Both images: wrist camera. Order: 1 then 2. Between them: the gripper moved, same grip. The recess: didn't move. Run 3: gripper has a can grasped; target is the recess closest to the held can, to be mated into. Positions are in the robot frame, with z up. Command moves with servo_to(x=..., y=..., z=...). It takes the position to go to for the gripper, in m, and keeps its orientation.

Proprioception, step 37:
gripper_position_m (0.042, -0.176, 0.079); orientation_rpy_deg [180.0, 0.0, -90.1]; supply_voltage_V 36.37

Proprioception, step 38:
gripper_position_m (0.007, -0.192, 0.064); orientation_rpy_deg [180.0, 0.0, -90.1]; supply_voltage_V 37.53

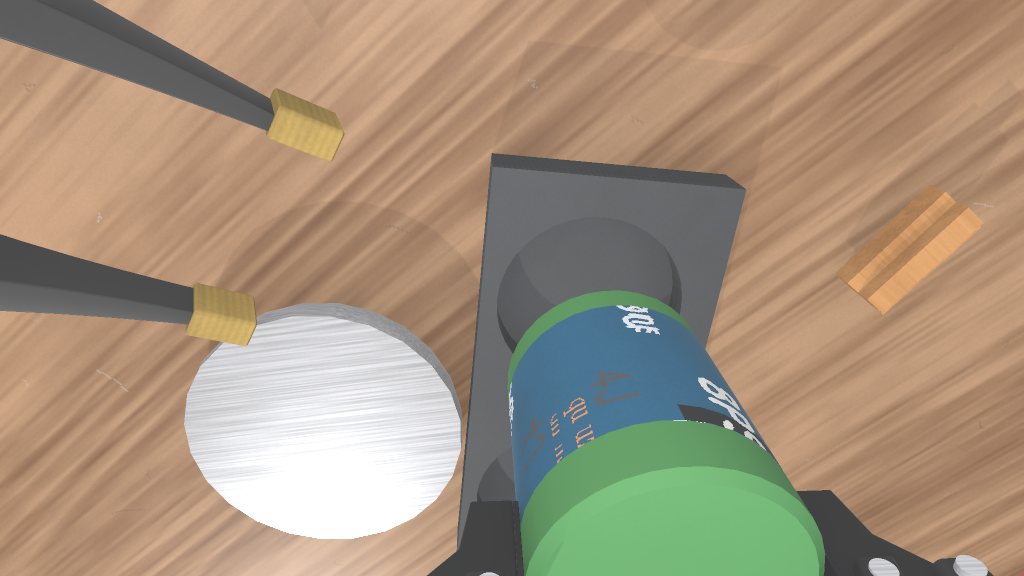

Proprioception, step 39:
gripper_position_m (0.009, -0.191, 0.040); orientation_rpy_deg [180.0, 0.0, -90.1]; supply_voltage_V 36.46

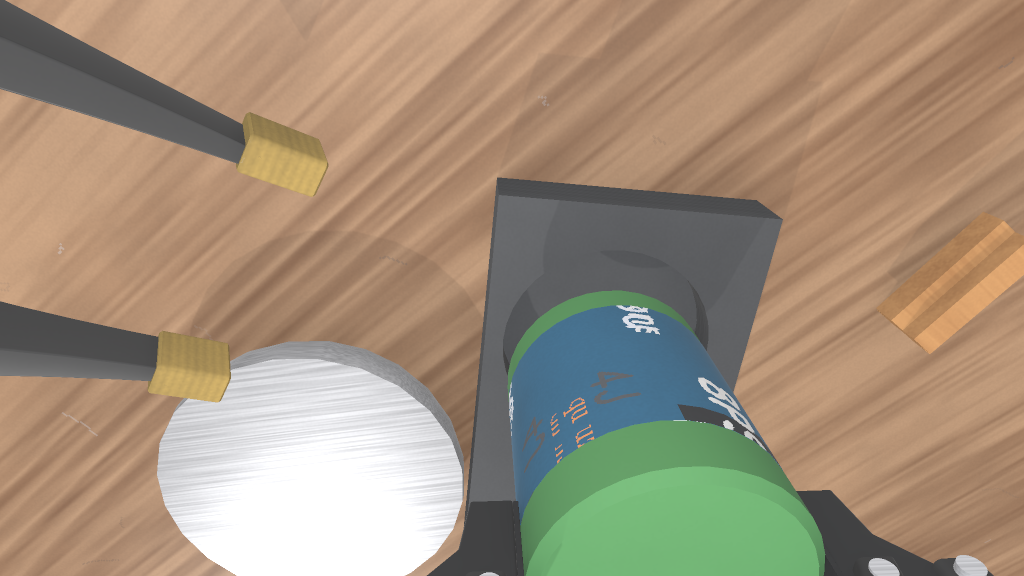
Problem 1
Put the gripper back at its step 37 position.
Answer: servo_to(x=0.042, y=-0.176, z=0.079)
